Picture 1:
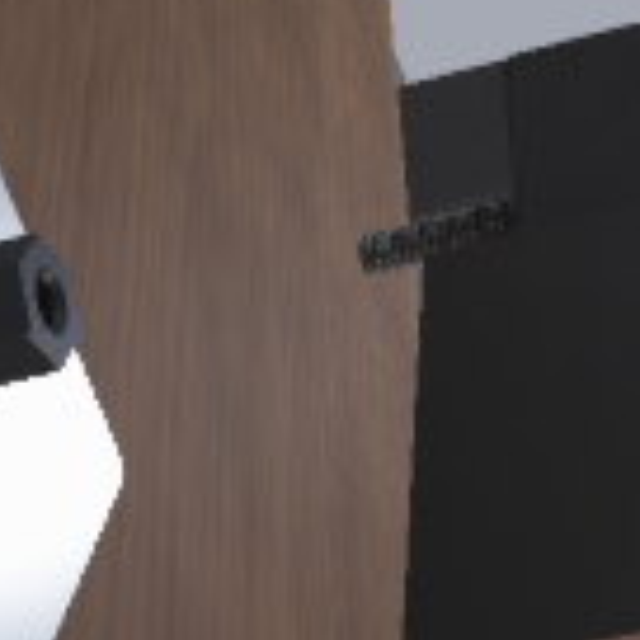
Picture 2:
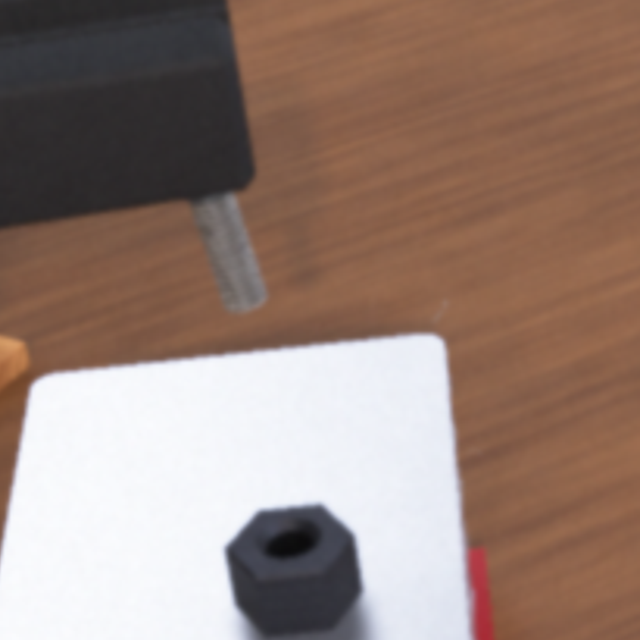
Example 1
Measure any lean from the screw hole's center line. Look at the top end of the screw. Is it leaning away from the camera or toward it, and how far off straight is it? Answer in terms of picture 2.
Away from the camera, 5 degrees

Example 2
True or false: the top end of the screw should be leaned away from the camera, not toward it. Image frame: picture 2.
False

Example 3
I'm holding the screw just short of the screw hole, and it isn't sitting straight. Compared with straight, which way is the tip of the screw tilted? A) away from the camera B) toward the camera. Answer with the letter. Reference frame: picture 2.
B

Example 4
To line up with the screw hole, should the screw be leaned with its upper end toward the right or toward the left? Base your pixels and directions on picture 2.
Its upper end should be leaned toward the right.

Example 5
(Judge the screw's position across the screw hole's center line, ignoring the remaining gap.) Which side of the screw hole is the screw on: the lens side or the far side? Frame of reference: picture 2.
the lens side

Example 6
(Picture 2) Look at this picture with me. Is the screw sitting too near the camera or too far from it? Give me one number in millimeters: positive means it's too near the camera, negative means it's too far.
+4 mm

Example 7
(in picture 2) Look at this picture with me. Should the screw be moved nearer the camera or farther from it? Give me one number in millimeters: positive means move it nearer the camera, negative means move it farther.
-4 mm
